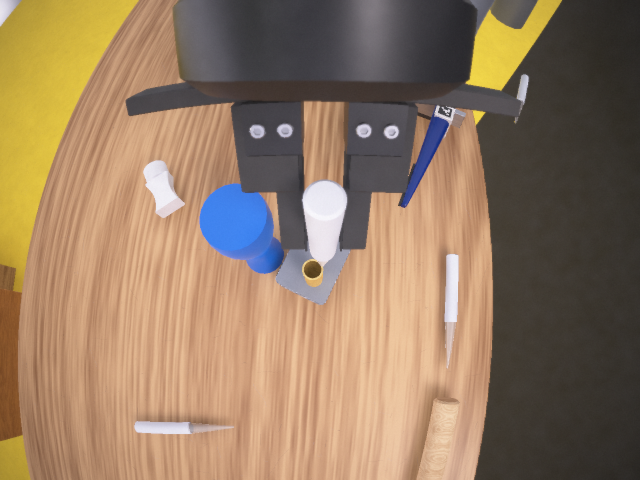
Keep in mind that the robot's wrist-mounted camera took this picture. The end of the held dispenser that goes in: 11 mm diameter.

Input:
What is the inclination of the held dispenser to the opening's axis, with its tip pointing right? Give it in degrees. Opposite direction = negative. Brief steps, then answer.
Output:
Tip at (322, 264)
50 mm back along its center line: (322, 246)
If it were straight, that would be at (322, 246)
The difference has a component of 0.0 px right
At about 2.19 px/mm, that's 0.0 / 2.19 = 0.0 mm
Its top leans asin(0.0 / 50) = 0° that way
Answer: 0
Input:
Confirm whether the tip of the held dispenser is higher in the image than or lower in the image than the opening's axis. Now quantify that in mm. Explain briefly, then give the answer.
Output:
Tip at (322, 264), opening at (312, 269)
Gap along the axis ≈ 23.8 mm
Pushed straight in, it lands at (321, 270)
Its miss has a component of 1.1 px down in the image
Scale that way ≈ 1.43 px/mm
Offset = 1.1 / 1.43 = 0.8 mm
Answer: Lower, 0.8 mm
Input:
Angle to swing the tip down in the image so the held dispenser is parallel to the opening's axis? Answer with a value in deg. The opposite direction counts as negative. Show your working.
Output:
Tip at (322, 264)
50 mm back along its center line: (322, 246)
If it were straight, that would be at (322, 246)
The difference has a component of 0.0 px down in the image
At about 2.13 px/mm, that's 0.0 / 2.13 = 0.0 mm
Its top leans asin(0.0 / 50) = 0° that way
Answer: 0
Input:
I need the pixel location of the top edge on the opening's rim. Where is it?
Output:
(312, 260)
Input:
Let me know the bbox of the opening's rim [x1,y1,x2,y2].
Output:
[303, 260, 321, 278]
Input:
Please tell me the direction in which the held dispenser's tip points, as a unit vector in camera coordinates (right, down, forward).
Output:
[0.00, 0.24, 0.97]
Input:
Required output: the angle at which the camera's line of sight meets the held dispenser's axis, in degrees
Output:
10°
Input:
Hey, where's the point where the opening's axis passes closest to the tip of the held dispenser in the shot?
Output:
(311, 263)
